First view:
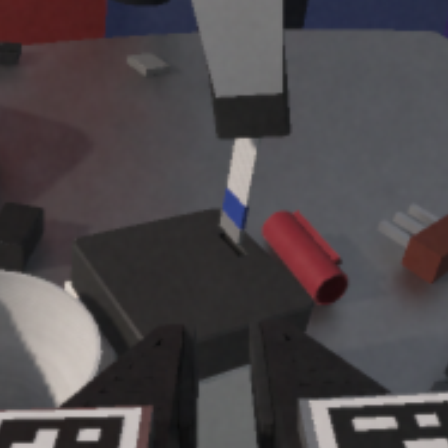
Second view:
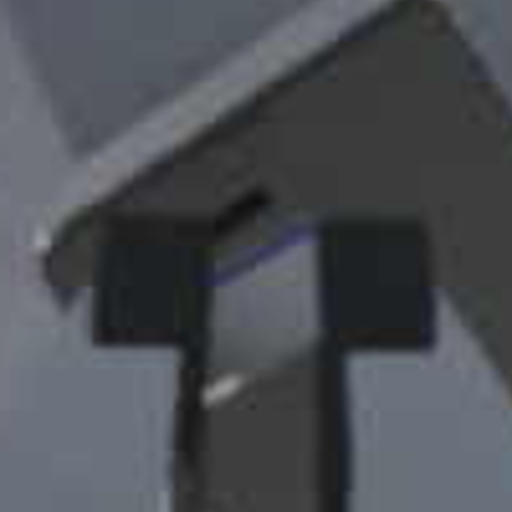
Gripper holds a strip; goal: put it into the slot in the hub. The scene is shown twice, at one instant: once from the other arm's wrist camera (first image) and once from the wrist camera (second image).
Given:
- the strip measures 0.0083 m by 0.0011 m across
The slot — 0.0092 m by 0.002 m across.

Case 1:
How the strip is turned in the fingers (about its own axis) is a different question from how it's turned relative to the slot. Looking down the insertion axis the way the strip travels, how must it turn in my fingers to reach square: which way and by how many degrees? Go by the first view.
Clockwise, 31 degrees
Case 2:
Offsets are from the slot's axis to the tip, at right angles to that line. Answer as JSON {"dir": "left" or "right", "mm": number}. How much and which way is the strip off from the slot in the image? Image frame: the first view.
{"dir": "left", "mm": 1}
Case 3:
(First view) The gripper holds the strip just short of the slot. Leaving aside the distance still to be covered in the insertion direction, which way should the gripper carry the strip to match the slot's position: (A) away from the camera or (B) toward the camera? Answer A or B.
A
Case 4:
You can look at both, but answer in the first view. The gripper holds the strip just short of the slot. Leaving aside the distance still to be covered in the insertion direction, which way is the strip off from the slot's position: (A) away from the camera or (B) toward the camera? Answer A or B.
B
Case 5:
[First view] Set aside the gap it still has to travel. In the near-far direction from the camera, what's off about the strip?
It's too near the camera.
